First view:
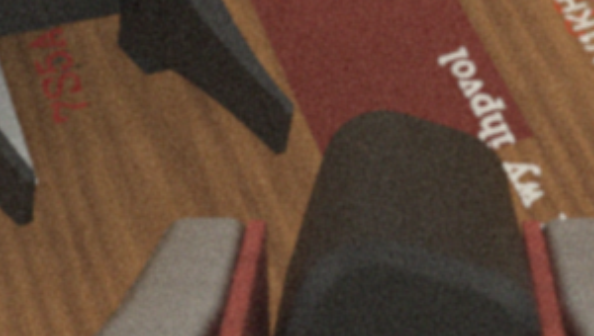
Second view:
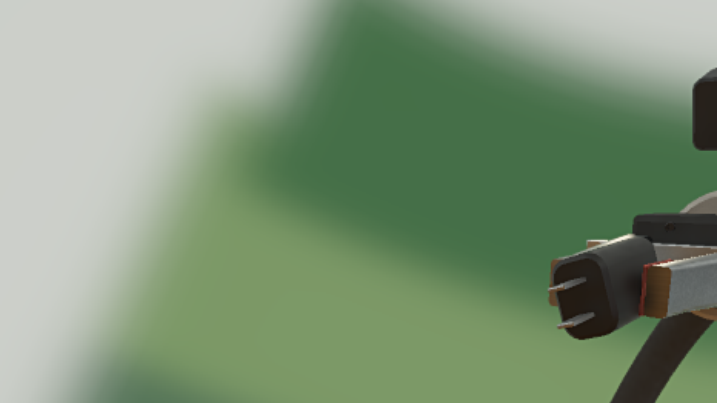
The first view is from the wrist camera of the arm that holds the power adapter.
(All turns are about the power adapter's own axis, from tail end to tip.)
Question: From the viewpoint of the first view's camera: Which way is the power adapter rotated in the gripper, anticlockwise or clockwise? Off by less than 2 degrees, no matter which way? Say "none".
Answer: clockwise
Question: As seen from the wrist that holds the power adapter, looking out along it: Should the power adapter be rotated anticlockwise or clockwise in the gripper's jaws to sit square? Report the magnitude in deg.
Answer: 17.6 degrees anticlockwise
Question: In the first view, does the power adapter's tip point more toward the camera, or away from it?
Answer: away
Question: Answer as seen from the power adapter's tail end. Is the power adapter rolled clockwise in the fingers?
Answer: yes
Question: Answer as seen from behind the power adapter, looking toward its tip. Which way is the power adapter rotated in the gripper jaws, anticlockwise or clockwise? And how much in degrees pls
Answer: 17.6 degrees clockwise
